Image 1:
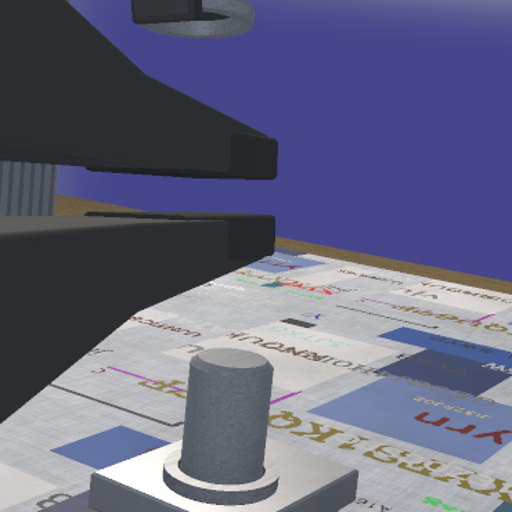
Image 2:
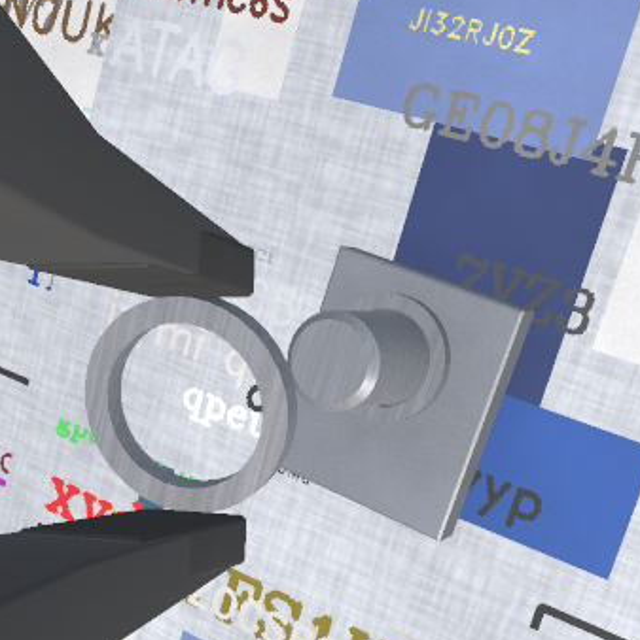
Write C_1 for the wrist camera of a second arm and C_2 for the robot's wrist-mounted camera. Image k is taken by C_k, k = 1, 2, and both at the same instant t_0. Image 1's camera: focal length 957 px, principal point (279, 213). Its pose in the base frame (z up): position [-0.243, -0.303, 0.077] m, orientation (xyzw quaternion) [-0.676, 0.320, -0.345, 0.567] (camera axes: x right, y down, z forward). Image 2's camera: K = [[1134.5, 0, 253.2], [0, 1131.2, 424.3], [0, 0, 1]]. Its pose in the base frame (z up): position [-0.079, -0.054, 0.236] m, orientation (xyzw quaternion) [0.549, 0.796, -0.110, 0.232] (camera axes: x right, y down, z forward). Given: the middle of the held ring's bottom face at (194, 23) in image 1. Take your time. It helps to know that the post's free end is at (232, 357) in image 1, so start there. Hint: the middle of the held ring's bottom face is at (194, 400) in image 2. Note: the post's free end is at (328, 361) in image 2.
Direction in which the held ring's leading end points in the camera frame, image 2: [0.37, -0.25, 0.90]
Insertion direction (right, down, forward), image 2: [0.49, -0.08, 0.87]
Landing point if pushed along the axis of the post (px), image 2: (416, 375)
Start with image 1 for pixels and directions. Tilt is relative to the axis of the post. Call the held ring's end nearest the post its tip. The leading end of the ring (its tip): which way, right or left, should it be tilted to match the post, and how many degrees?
Left, 4°
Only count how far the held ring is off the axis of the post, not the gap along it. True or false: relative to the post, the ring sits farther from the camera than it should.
True
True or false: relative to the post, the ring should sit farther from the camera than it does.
False
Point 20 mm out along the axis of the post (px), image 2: (287, 364)
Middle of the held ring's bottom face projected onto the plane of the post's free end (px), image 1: (165, 343)
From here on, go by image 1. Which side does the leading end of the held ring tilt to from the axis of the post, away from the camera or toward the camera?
Toward
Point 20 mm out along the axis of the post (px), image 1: (240, 286)
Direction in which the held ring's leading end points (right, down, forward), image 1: [-0.02, 1.00, -0.07]
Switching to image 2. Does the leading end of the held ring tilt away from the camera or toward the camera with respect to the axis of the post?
Away
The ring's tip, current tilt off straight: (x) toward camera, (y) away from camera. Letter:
y
